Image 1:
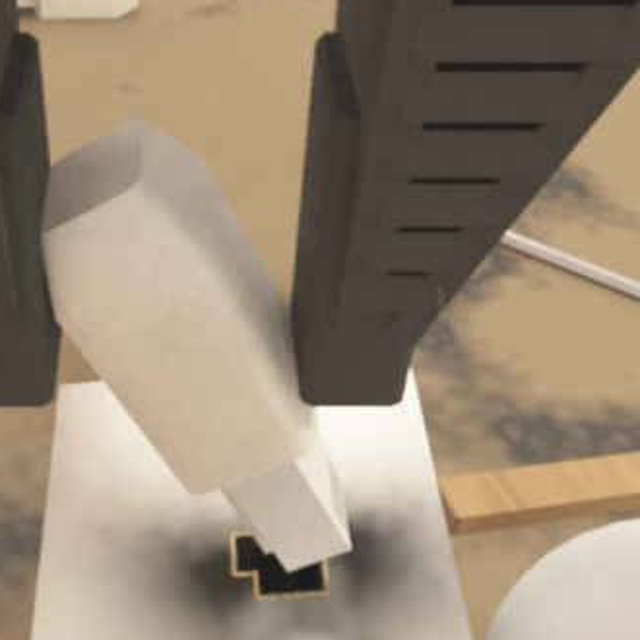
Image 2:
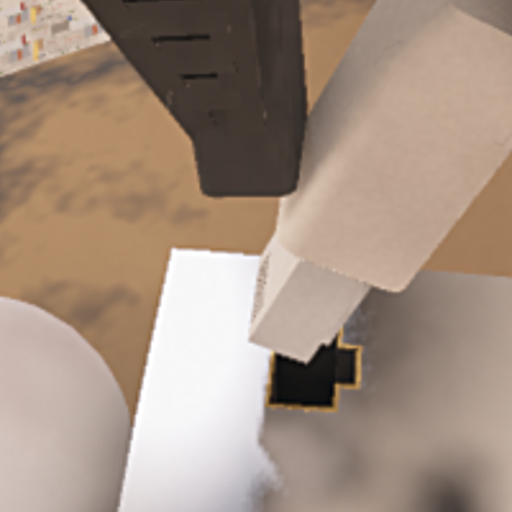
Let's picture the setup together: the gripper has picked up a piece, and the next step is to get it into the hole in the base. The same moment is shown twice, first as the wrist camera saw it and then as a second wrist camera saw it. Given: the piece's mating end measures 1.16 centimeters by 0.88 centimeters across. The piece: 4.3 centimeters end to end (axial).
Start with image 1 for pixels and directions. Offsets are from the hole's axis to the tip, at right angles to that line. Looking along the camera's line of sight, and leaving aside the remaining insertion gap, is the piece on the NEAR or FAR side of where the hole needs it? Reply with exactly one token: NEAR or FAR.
NEAR
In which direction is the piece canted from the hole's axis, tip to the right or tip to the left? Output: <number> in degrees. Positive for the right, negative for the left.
22
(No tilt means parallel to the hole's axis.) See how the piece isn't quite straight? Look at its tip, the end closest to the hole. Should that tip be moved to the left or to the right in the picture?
Left
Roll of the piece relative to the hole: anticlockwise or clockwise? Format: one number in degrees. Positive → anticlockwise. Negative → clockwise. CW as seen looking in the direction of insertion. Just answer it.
0
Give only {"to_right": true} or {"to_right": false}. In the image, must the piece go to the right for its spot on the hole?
{"to_right": false}
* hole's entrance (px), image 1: (288, 550)
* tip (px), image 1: (315, 519)
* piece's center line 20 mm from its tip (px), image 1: (226, 382)
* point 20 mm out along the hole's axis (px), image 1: (279, 407)
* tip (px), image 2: (281, 311)
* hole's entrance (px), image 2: (305, 363)
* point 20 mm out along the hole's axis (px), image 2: (313, 226)
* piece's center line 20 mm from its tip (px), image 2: (367, 182)
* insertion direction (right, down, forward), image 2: [-0.12, 0.65, 0.75]
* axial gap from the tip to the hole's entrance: 6.2 mm
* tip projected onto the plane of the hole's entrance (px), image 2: (279, 349)
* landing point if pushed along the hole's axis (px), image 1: (316, 559)
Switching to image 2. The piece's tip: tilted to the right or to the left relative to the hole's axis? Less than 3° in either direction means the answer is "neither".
left
